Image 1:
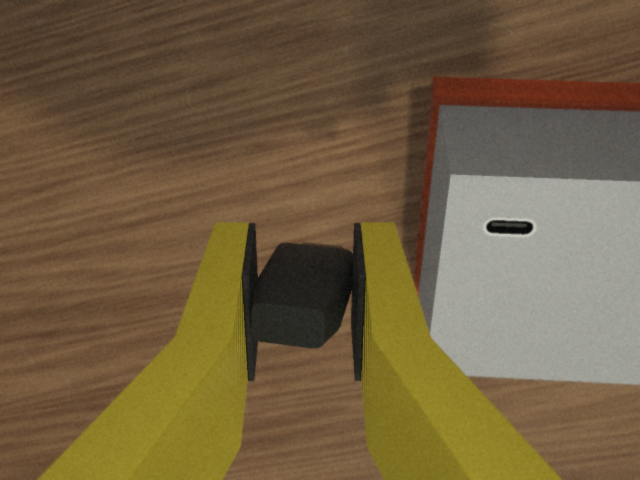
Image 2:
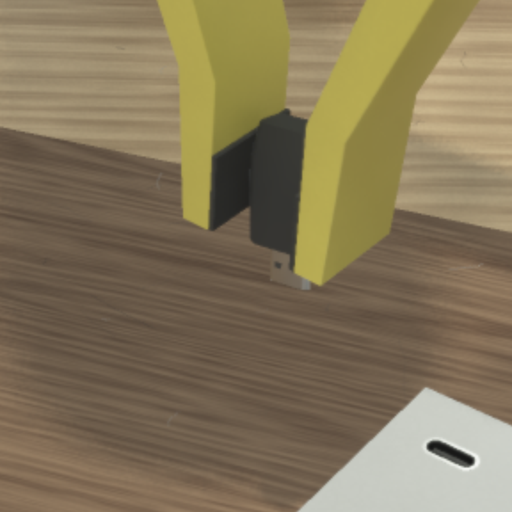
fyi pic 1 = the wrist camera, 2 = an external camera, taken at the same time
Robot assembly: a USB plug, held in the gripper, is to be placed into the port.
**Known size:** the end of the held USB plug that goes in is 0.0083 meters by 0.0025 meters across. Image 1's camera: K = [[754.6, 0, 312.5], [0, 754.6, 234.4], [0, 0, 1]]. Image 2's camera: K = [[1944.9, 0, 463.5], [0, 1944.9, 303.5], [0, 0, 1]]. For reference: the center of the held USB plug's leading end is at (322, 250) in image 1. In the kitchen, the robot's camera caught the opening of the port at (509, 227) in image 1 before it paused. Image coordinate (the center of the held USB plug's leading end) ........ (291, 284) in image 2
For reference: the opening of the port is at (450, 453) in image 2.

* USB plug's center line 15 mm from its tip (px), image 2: (292, 199)
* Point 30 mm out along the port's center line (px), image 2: (454, 310)
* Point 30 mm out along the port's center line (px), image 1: (536, 335)
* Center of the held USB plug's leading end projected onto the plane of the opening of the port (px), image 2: (294, 358)
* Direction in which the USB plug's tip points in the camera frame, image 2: [-0.05, 0.92, 0.39]
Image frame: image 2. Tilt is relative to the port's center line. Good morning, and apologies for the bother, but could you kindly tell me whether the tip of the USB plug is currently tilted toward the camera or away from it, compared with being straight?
Toward
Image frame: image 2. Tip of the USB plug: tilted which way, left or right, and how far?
2° to the left
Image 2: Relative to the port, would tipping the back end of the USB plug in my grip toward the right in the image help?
No
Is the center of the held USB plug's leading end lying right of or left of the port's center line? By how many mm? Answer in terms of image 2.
26 mm left
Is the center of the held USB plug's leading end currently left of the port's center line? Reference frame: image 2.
Yes
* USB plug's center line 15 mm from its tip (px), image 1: (305, 286)
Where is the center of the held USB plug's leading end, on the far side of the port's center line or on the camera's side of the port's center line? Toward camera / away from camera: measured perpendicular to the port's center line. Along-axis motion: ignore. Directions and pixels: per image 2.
Far side
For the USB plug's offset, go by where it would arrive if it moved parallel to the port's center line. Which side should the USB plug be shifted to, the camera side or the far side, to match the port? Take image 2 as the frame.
The camera side, 24 mm.
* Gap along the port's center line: 16 mm
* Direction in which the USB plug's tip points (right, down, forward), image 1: [0.18, -0.36, 0.91]
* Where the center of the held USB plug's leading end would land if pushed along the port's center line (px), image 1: (327, 199)
